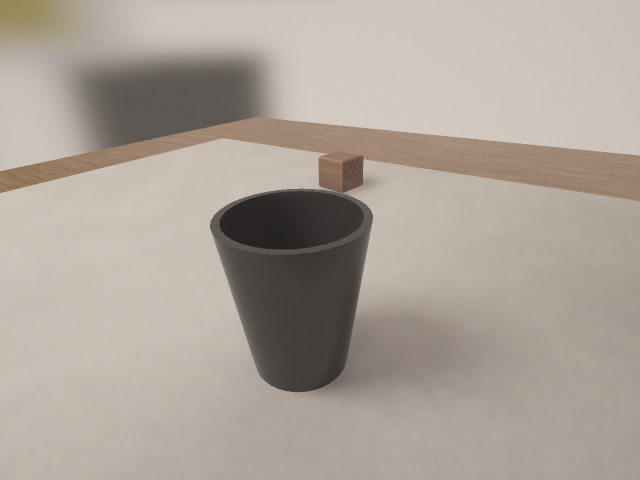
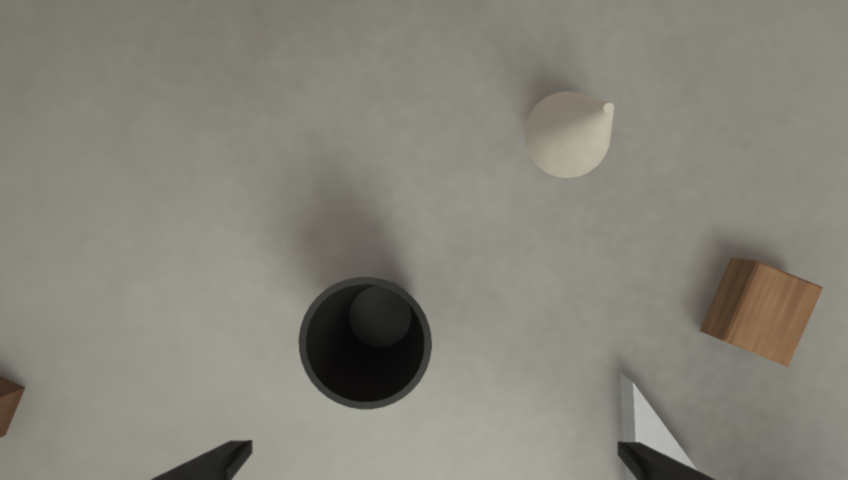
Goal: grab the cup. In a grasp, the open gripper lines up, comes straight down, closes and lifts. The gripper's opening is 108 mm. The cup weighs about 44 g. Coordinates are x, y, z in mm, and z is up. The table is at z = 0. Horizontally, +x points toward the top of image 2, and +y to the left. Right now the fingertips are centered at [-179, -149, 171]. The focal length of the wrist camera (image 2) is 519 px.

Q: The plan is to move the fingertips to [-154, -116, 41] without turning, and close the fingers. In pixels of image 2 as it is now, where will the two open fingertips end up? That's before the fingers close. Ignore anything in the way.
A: [274, 297] and [471, 297]

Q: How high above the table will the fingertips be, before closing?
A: 41 mm

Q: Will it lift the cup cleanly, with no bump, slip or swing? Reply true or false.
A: true

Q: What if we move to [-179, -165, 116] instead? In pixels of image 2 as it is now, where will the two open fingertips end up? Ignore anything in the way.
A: [339, 387] and [609, 388]

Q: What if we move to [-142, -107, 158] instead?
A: [136, 315] and [471, 316]
